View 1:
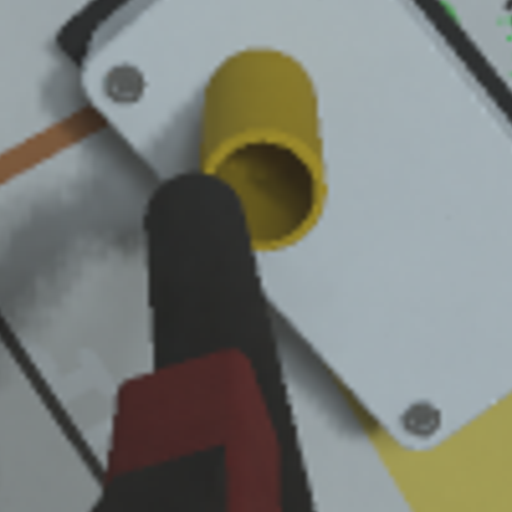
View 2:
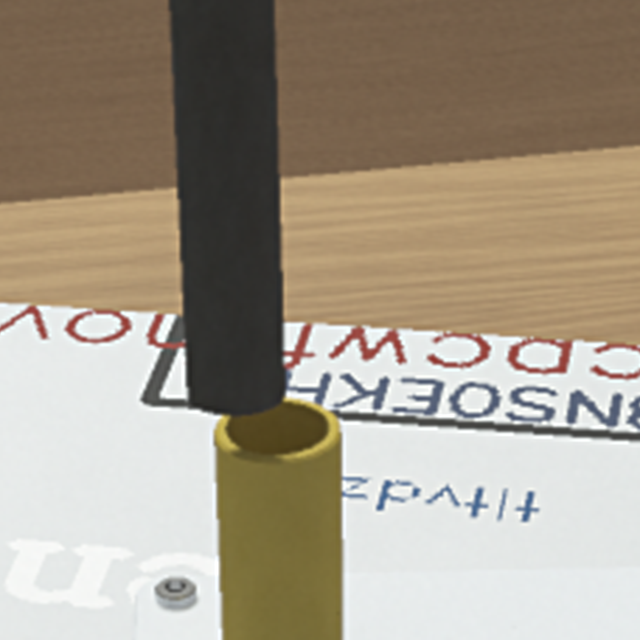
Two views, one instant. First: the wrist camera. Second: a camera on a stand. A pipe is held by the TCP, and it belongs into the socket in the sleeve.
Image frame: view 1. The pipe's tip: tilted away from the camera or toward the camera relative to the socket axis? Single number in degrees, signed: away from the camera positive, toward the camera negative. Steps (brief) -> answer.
If it were straight, the pipe would be seen about 20° from end-on
It's seen about 17° from end-on
Its rear end leans 20 - 17 = 3° toward the camera, so its tip points away from the camera
So: 3

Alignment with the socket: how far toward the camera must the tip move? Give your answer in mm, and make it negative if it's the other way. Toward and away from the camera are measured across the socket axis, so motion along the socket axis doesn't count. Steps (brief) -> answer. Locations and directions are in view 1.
View 1: tip at (194, 221), socket at (262, 192)
View 2: tip at (236, 394), socket at (277, 427)
Let g be the gap along the axis, d the offset away from view 1's camera, and s the offset to the right in view 1
s ≈ -7.9 mm
In view 1 it looks 3.1 mm out along the axis: 0.33 g + 0.94 d + 0.05 s = 3.1
In view 2 it looks 4.0 mm out along the axis: 0.86 g - 0.34 d + 0.39 s = 4.0
Solving: g = 8.5 mm, d = 0.7 mm
So: 0.7

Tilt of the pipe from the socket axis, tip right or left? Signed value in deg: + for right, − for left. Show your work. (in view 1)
Tip at (194, 221)
30 mm back along its center line: (207, 306)
If it were straight, that would be at (188, 323)
The difference has a component of 19.3 px right
At about 9.79 px/mm, that's 19.3 / 9.79 = 2.0 mm
Its rear end leans asin(2.0 / 30) = 4° that way, so its tip points left
So: -4

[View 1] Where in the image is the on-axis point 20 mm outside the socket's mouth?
(263, 253)

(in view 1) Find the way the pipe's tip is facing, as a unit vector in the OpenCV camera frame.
[-0.07, -0.40, 0.92]

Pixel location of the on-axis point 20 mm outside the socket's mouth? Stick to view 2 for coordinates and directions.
(273, 282)

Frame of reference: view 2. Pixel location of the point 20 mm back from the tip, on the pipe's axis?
(230, 238)

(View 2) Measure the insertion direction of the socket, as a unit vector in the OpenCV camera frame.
[0.06, 0.86, 0.51]

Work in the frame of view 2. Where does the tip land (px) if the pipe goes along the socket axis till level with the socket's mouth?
(238, 456)

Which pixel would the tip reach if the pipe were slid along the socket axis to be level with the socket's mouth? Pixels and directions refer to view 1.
(196, 196)

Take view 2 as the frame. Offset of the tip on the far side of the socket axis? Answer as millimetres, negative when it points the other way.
-6.3

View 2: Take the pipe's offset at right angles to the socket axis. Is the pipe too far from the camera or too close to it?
Too close to the camera, by 6.3 mm.
